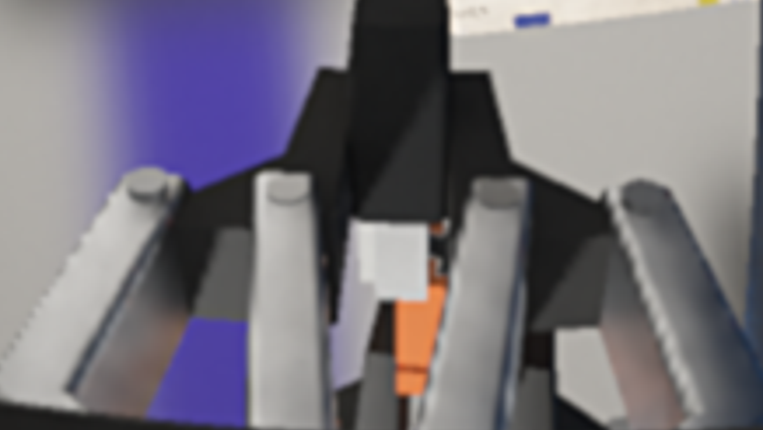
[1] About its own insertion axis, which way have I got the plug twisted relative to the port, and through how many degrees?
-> Counterclockwise, through 7 degrees.
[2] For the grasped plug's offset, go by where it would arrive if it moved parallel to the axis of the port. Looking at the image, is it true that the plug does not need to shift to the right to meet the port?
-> No
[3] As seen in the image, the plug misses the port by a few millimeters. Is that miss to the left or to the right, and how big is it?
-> To the left, 8.7 mm
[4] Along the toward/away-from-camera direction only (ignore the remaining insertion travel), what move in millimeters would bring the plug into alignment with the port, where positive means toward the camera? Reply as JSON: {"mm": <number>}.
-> {"mm": -9.0}
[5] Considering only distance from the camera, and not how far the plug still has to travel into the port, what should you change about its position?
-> Move it farther from the camera
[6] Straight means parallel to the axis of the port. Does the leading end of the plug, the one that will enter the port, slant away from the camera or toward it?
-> away
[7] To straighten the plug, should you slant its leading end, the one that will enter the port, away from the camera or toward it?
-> toward
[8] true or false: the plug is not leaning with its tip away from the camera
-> false
